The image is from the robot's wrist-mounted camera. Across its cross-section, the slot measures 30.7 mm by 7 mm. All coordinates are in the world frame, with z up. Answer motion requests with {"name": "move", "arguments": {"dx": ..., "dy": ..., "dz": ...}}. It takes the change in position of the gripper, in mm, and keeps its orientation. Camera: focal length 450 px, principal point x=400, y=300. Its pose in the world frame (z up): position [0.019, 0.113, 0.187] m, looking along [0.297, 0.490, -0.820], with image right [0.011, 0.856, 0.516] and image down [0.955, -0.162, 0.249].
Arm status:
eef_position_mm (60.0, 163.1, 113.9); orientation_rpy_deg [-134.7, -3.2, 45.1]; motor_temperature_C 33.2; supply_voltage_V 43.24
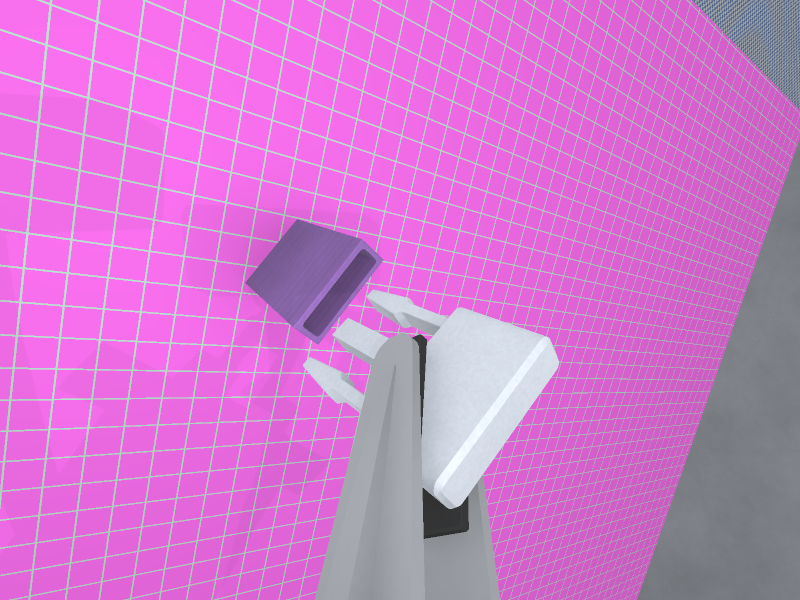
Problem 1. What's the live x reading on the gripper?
60.0
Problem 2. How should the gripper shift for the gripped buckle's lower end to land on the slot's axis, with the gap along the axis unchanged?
{"name": "move", "arguments": {"dx": -3.7, "dy": 9.3, "dz": 0.0}}
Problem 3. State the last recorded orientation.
[-134.7, -3.2, 45.1]
